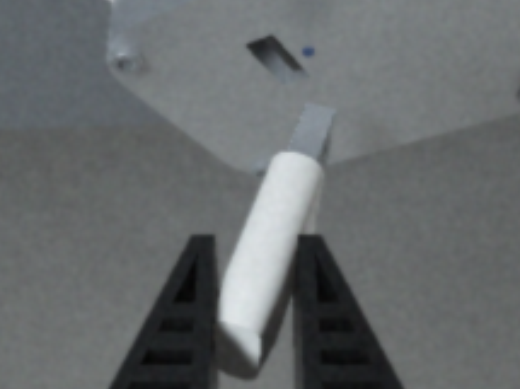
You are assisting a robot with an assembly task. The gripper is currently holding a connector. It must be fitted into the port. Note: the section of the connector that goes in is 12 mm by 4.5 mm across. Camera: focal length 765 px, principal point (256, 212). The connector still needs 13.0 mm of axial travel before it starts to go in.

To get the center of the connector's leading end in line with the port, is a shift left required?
yes

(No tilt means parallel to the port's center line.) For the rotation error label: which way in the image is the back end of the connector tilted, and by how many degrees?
Left, 17°

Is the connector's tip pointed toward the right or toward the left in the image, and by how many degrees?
Toward the right, 17°
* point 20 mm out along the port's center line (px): (279, 173)
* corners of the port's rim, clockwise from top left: (243, 45), (272, 34), (310, 76), (283, 85)

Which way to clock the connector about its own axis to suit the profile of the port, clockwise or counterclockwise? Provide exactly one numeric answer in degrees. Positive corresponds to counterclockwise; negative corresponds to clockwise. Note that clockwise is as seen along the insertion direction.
+31

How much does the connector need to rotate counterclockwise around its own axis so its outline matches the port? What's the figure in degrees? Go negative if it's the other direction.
+31

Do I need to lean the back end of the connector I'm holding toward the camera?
No.

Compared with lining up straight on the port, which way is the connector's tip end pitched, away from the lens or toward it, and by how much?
Away from the lens, 13°
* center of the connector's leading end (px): (317, 133)
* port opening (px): (278, 61)
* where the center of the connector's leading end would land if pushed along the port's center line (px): (314, 61)
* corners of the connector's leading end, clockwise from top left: (306, 100), (336, 108), (327, 162), (300, 155)
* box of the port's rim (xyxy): [243, 34, 310, 85]
